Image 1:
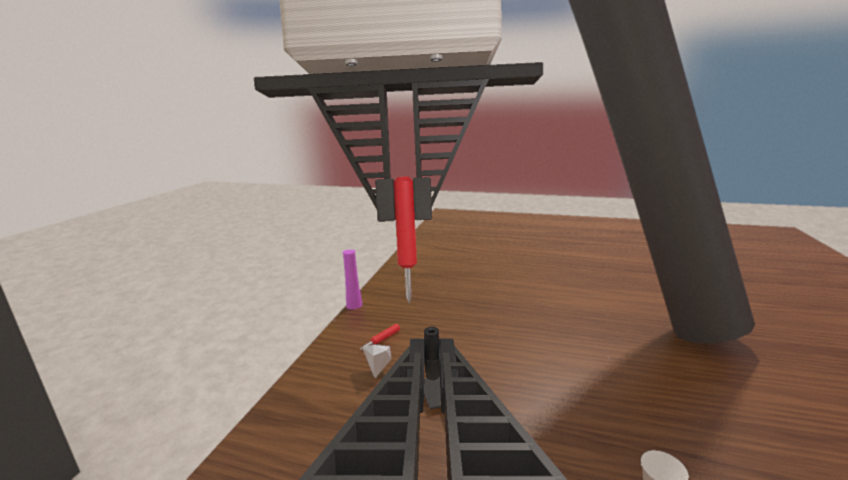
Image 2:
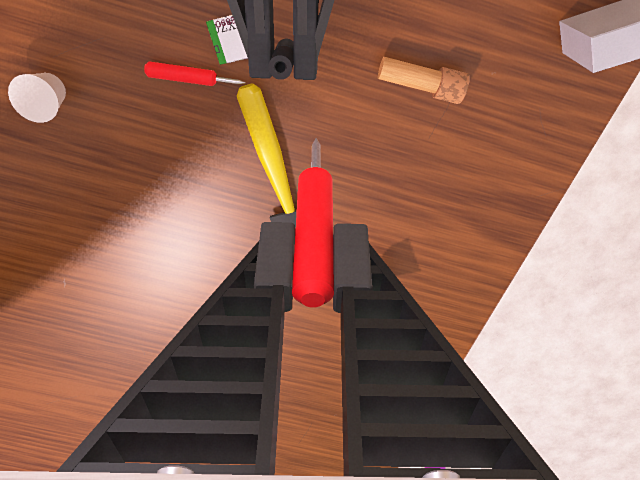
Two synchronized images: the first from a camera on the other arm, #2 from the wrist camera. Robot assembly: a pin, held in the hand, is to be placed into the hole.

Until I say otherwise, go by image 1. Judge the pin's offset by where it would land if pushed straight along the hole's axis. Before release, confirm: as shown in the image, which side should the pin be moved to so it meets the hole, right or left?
Right
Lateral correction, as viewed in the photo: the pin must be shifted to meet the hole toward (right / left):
Right
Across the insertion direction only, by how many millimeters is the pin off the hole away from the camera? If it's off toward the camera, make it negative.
+20 mm
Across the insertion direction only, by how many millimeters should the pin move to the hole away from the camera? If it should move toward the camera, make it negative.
-20 mm
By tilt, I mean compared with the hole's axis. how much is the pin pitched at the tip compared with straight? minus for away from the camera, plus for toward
+14°
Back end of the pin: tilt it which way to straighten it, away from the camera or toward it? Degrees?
Toward the camera, 14°
